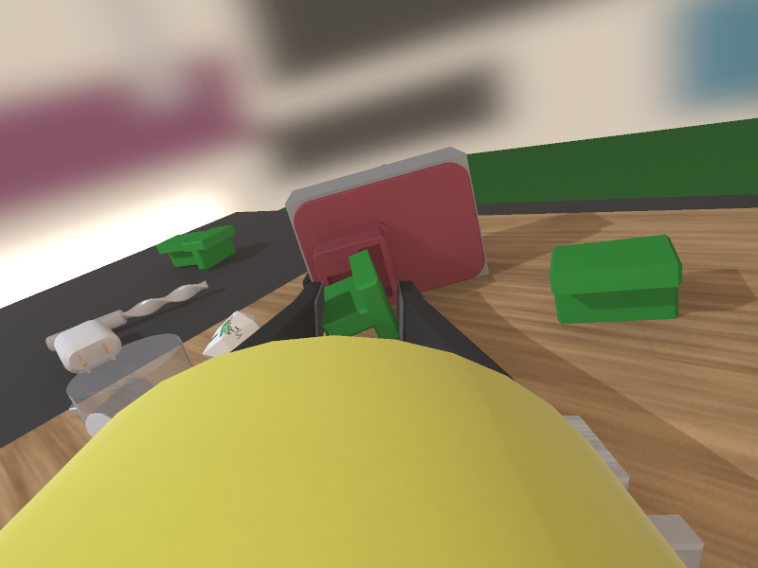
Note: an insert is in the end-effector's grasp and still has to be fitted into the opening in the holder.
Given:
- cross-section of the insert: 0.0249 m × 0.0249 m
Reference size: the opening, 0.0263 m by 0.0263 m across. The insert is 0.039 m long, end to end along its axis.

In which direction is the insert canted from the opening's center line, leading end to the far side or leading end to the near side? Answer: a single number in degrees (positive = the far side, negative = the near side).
1
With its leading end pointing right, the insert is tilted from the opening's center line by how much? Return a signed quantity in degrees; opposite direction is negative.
-3
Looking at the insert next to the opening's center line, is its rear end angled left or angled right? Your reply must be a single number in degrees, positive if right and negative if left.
3
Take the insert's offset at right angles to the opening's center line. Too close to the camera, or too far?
Too far.
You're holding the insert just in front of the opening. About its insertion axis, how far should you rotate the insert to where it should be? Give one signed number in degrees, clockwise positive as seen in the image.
+7°
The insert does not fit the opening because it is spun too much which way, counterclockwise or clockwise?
counterclockwise
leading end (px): [351, 285]
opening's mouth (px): [358, 279]
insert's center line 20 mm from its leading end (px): [354, 302]
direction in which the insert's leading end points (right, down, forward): [-0.12, -0.35, 0.93]
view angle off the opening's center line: 21°
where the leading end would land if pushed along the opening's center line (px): [351, 281]
